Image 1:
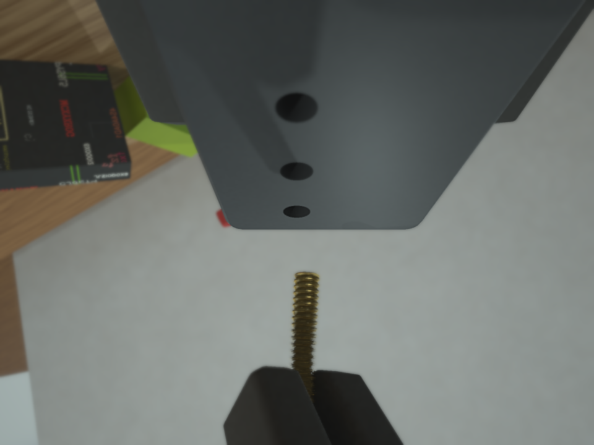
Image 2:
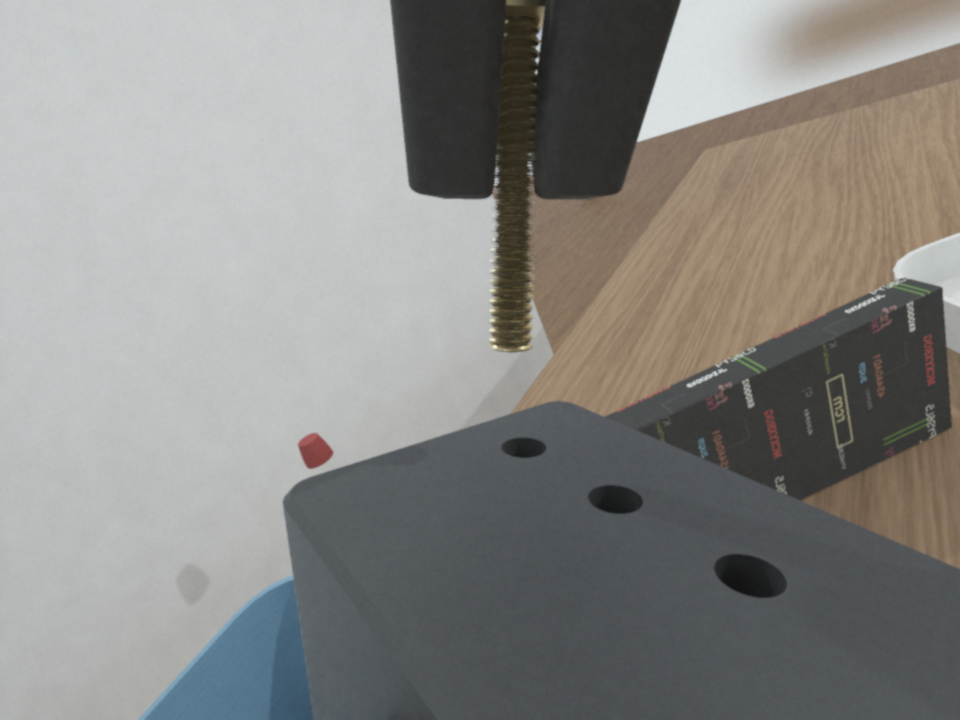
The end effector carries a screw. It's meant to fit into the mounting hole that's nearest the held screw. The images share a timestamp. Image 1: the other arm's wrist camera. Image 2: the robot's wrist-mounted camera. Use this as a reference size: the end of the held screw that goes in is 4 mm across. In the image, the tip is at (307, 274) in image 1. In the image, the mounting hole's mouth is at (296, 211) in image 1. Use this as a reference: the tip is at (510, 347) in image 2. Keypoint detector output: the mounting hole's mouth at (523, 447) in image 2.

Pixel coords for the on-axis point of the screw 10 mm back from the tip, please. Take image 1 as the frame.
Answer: (303, 346)
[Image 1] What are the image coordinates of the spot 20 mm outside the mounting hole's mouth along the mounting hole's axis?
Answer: (296, 343)
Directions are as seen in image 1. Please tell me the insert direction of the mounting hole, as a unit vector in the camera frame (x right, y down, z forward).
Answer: [0.00, -0.91, 0.42]
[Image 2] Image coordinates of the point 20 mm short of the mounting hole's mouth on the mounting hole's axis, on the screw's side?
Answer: (524, 236)
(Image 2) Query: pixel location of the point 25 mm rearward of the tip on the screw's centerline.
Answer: (515, 39)
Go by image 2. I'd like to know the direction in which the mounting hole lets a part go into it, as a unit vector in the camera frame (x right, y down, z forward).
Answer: [0.02, 0.95, 0.31]
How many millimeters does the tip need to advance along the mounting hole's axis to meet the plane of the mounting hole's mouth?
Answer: 10 mm
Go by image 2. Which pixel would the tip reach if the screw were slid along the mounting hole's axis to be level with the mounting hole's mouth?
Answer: (511, 451)
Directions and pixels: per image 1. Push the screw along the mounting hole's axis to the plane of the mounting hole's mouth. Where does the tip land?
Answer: (306, 211)
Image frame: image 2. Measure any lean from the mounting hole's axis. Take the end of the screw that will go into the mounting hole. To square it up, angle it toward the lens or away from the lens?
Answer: Away from the lens
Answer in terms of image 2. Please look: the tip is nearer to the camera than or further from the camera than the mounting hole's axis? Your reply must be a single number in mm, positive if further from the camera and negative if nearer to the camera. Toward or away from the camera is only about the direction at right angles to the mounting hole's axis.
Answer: -1
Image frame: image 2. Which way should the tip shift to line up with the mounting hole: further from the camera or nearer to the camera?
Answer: Further
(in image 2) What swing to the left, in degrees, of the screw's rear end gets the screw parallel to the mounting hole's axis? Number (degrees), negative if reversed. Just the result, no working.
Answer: 1
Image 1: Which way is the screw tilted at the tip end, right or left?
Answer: Right
